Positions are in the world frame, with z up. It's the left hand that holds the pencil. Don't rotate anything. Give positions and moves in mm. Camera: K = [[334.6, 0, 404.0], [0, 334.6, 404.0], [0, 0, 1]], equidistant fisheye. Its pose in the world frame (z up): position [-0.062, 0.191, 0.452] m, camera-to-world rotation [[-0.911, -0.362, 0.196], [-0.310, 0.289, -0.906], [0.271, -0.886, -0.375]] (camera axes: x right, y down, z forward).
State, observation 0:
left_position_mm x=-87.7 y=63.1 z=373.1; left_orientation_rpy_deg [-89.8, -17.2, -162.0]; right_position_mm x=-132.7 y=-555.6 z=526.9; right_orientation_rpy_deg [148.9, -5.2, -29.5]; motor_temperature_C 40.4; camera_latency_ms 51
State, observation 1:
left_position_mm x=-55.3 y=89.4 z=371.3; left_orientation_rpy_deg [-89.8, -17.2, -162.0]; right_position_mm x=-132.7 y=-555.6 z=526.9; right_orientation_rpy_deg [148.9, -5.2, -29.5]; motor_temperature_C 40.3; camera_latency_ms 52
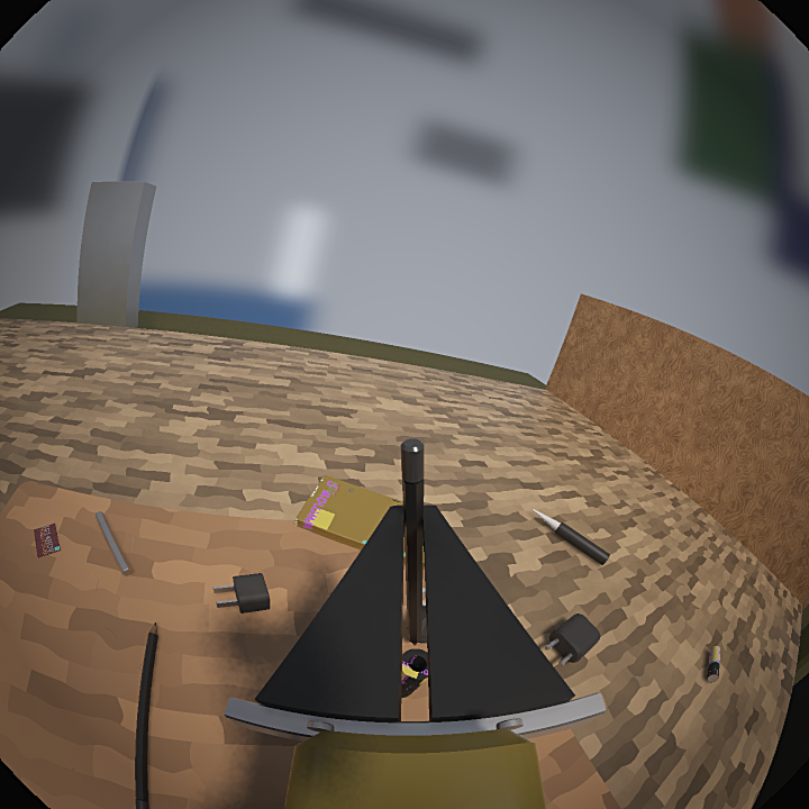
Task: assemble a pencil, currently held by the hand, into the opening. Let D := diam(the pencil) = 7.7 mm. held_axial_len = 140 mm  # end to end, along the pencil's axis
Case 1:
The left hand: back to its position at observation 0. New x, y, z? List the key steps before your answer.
Now at x=-55.3 y=89.4 z=371.3
Move by x=-32.4 y=-26.3 z=1.8
x: -55.3 - 32.4 = -87.7
y: 89.4 - 26.3 = 63.1
z: 371.3 + 1.8 = 373.1
Answer: x=-87.7 y=63.1 z=373.1
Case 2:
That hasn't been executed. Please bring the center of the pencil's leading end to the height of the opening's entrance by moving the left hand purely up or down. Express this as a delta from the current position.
x=0.0 y=0.0 z=-7.7
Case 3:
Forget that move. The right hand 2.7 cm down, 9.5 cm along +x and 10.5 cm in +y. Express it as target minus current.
x=95.0 y=105.0 z=-27.0
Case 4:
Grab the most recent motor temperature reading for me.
40.3 C
